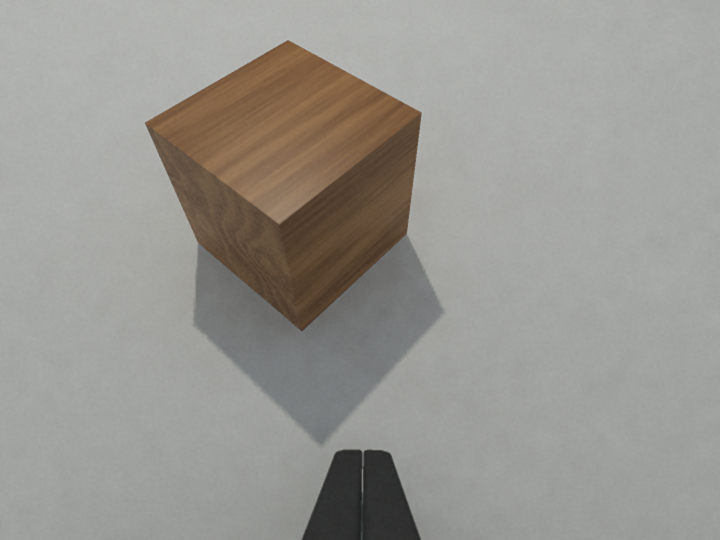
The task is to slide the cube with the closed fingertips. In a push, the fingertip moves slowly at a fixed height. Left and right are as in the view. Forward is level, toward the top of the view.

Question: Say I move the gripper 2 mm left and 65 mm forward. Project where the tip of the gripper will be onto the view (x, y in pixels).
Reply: (356, 218)

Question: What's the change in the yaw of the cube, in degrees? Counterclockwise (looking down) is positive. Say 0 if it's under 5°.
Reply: 23
